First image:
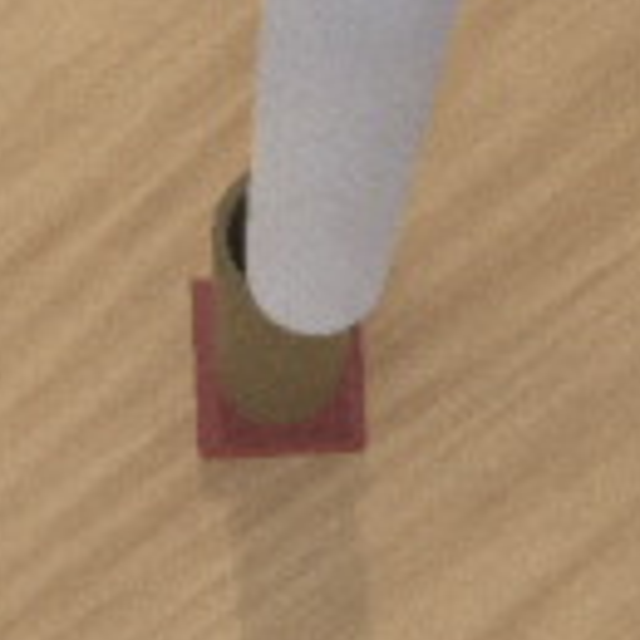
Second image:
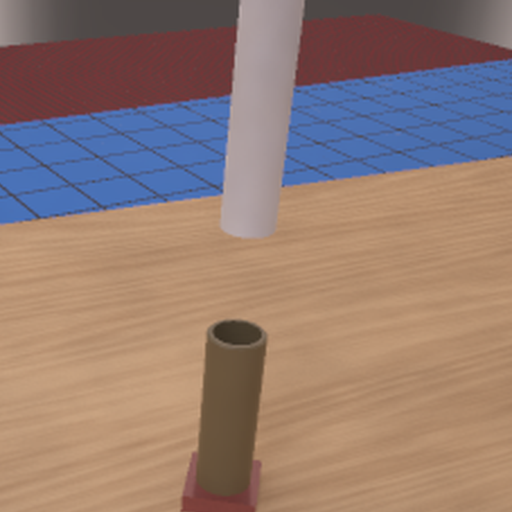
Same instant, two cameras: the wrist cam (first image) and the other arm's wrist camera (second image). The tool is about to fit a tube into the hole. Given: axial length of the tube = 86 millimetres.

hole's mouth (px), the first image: (289, 235)
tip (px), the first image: (316, 262)
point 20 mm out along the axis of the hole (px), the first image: (296, 149)
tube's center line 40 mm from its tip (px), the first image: (352, 39)
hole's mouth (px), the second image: (237, 332)
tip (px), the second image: (247, 226)
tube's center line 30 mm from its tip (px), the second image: (266, 57)
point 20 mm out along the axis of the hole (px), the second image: (245, 245)
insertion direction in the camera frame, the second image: [-0.04, 0.85, 0.52]
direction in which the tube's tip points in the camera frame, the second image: [-0.05, 0.85, 0.53]
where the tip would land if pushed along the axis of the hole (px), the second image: (234, 359)
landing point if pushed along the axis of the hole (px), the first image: (303, 367)
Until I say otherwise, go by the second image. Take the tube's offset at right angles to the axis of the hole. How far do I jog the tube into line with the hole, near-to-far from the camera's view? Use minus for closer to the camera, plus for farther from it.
+11 mm
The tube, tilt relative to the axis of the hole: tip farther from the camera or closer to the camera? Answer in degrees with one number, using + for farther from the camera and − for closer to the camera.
0
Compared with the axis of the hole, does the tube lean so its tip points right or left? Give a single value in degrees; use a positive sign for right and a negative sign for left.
-1
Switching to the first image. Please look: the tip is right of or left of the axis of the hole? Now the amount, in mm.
right, 2 mm
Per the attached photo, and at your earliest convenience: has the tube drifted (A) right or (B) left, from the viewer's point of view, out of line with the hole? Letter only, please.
A
